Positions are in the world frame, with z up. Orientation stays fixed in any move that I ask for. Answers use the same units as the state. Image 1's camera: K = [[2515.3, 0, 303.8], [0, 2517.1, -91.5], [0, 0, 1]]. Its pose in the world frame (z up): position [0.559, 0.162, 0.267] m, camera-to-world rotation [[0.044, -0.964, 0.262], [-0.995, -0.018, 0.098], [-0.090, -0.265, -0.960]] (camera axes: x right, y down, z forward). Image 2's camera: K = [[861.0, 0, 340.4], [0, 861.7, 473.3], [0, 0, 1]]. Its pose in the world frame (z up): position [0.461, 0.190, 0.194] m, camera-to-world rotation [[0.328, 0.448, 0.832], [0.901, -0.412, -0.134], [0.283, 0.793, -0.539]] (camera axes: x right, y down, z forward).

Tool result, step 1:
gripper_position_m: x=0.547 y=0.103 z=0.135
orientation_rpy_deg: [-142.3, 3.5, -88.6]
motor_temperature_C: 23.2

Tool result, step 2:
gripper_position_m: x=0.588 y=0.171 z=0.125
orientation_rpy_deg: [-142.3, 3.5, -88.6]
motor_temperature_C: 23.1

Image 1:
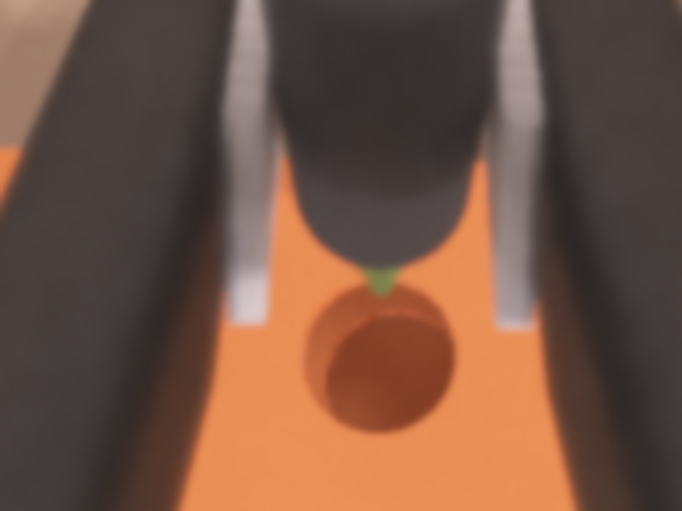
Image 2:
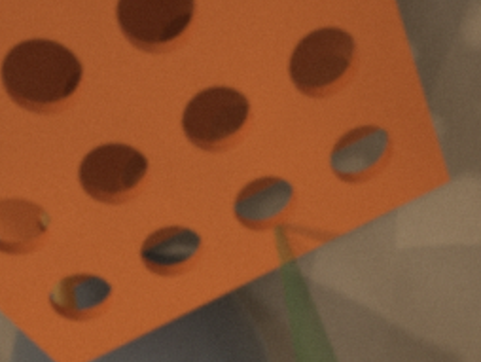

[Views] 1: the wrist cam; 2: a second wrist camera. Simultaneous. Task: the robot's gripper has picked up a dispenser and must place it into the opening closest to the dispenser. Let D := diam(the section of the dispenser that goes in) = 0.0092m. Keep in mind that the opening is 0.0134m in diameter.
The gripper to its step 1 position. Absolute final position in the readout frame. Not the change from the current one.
x=0.547 y=0.103 z=0.135
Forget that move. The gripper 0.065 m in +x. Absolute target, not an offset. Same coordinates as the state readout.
x=0.653 y=0.171 z=0.125
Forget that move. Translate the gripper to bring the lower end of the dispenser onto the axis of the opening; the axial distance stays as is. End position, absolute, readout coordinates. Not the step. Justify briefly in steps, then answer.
Now at x=0.588 y=0.171 z=0.125
Move by x=-0.006 y=0.000 z=0.000
x: 0.588 - 0.006 = 0.582
y: 0.171 + 0.000 = 0.171
z: 0.125 + 0.000 = 0.125
=> x=0.582 y=0.171 z=0.125
